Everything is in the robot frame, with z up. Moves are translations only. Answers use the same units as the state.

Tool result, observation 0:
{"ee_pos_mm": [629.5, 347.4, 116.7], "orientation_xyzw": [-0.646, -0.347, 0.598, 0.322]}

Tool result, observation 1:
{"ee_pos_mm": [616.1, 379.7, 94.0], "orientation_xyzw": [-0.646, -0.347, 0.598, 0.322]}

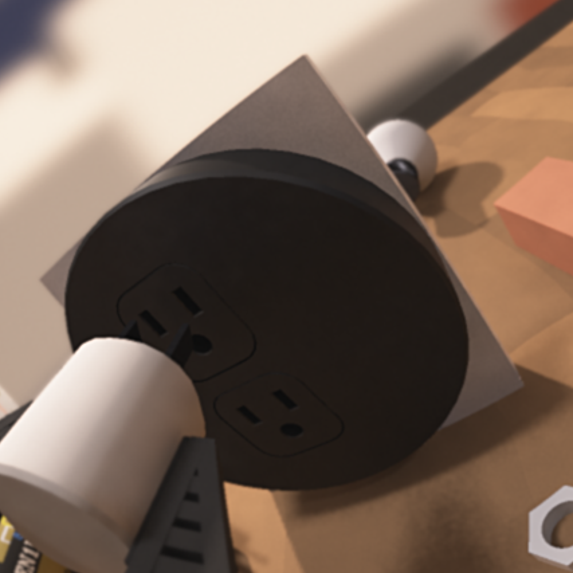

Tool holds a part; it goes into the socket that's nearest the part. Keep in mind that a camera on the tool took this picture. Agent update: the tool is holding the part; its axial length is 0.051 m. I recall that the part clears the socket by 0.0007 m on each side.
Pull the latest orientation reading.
[-0.646, -0.347, 0.598, 0.322]
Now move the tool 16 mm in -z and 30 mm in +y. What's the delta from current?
[0.0, 30.0, -16.0]
